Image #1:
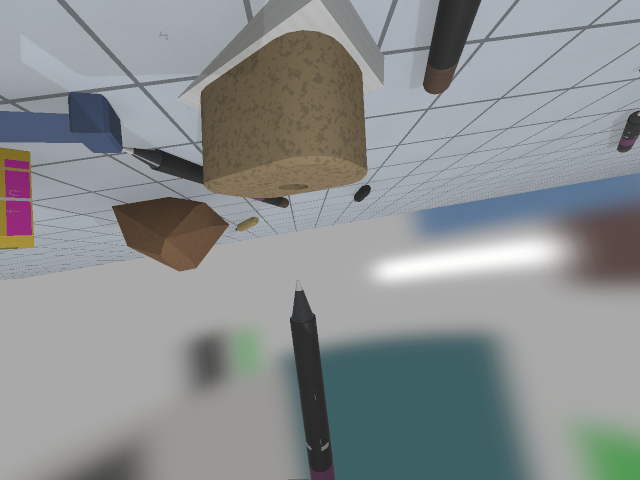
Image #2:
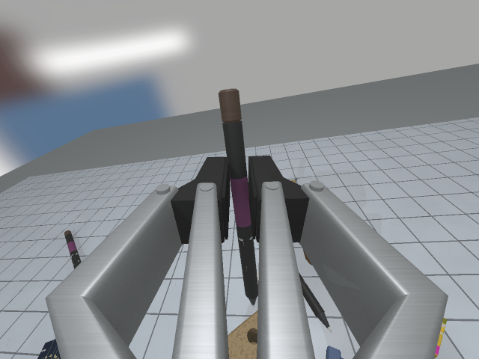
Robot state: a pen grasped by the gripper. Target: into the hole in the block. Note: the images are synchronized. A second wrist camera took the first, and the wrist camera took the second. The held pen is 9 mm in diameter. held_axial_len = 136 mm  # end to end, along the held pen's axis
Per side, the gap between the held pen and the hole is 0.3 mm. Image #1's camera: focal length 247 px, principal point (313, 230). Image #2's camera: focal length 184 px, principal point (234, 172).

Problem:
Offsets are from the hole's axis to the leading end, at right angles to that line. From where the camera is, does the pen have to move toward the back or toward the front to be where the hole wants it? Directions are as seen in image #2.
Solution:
front

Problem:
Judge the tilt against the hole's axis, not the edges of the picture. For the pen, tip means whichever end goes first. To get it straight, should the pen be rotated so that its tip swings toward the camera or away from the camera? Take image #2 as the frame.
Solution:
Away from the camera

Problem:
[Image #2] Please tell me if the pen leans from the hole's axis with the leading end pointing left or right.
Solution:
right

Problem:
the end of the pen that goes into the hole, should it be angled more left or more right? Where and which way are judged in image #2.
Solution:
left
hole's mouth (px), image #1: (293, 187)
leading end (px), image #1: (297, 280)
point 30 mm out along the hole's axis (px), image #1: (297, 279)
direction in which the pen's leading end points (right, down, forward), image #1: [-0.12, -0.99, -0.10]
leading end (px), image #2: (253, 306)
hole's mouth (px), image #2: (253, 336)
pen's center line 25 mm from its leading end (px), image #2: (250, 279)
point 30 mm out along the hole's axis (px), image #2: (253, 314)
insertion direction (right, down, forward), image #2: [0.05, 0.89, 0.46]
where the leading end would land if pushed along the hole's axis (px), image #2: (253, 328)
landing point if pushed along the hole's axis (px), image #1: (293, 189)

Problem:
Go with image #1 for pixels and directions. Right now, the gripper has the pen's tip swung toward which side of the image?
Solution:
Left

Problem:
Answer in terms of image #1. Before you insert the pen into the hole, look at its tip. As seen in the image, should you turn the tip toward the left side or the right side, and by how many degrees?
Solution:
The right side, 4 degrees
